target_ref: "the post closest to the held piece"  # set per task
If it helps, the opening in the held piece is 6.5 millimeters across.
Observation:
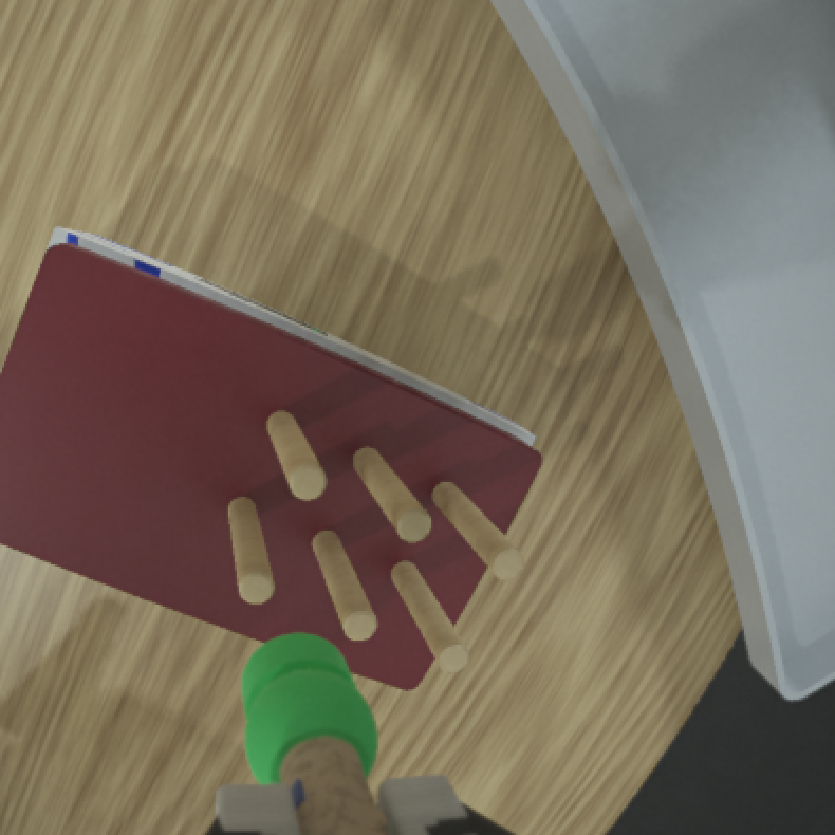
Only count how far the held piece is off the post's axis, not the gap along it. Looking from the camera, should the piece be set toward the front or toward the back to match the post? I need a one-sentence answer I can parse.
It should be set toward the front.
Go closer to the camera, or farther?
Closer.
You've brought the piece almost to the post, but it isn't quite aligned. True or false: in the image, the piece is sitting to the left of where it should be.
False
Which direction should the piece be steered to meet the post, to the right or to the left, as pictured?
It should be steered to the left.
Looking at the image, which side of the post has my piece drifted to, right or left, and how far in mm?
Right, 2.8 mm
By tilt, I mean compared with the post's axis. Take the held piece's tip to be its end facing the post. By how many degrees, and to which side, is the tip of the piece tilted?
2° to the left
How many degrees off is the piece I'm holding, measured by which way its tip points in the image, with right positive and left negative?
-2°
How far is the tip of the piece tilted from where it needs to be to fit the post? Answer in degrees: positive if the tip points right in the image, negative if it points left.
-2°
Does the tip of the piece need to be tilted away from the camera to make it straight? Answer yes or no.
no
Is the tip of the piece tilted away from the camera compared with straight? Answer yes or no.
yes
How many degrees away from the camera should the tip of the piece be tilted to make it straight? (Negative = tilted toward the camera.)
-4°
